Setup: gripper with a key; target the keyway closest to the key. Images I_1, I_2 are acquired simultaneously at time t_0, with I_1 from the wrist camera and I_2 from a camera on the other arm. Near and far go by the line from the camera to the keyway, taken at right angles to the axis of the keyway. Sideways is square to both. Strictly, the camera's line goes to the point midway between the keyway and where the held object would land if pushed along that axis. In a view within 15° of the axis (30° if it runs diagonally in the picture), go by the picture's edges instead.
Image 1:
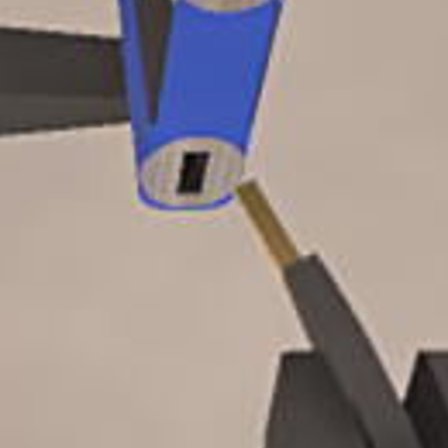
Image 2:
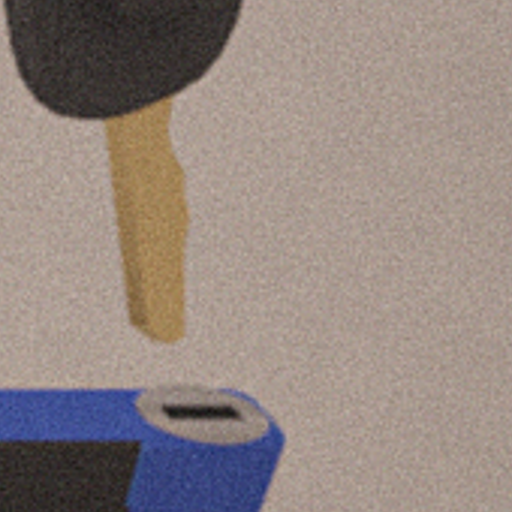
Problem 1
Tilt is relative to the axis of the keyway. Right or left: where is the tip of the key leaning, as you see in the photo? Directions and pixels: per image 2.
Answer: right

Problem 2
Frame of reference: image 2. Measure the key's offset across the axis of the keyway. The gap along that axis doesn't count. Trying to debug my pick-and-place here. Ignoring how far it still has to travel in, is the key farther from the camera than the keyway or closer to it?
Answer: Farther

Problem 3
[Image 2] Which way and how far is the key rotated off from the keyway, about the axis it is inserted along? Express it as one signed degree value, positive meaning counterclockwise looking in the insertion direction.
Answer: +25°

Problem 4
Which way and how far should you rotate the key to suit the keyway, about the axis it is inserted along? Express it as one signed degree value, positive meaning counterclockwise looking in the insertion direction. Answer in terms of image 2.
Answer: -25°

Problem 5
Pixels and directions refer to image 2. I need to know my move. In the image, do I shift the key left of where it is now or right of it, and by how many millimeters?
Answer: Right of it, 5.2 mm

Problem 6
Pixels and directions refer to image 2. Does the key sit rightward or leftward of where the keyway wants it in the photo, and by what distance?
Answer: Leftward, 5.2 mm

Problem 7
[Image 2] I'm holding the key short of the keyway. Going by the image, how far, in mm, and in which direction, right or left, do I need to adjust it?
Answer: 5.2 mm, right

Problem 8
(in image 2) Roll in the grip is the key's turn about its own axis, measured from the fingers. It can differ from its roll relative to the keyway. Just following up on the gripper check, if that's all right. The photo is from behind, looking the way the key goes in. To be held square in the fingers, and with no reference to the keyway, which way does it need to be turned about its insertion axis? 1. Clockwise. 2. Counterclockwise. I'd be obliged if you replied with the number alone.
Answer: 1

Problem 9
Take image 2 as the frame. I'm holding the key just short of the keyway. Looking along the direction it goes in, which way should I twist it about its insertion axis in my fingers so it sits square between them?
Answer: Clockwise
